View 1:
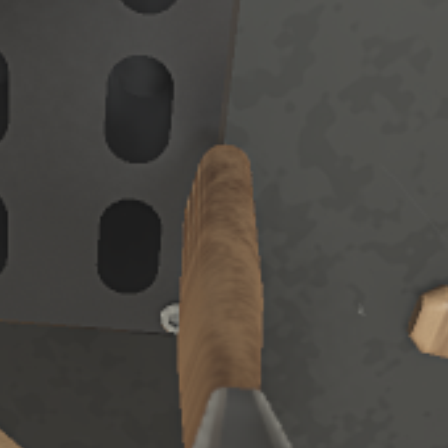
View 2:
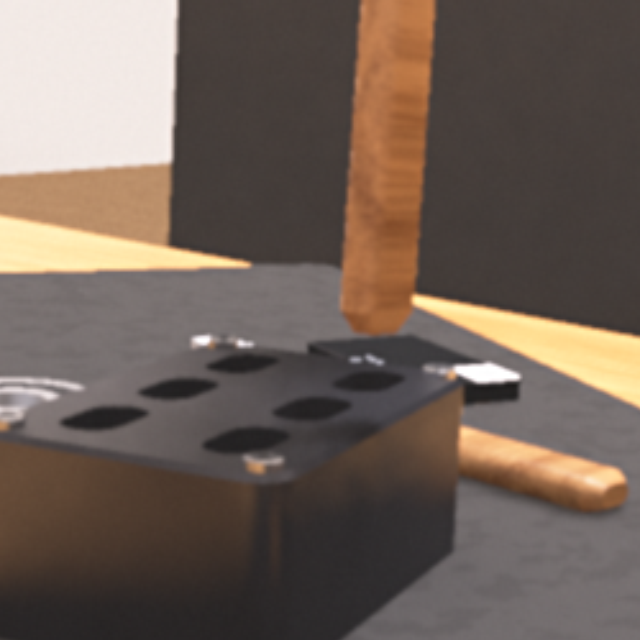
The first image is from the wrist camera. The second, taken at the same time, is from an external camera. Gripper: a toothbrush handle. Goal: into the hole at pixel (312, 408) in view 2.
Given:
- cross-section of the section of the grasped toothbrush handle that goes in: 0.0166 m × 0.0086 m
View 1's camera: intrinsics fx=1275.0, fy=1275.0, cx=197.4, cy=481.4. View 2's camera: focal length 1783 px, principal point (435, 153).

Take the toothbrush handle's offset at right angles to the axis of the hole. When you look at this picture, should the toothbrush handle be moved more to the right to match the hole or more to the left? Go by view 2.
left
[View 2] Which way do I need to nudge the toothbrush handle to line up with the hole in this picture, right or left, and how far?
Left, 11 mm
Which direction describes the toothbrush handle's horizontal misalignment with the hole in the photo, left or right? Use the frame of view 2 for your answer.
Right
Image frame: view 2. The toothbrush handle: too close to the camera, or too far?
Too close
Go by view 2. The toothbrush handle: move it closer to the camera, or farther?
Farther
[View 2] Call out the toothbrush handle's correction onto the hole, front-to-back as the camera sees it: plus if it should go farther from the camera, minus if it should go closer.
+11 mm
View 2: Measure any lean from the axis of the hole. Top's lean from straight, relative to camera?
5° away from the camera.
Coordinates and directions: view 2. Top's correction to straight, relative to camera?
5° toward the camera.
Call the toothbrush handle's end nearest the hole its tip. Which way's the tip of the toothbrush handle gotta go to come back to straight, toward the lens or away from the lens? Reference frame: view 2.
Away
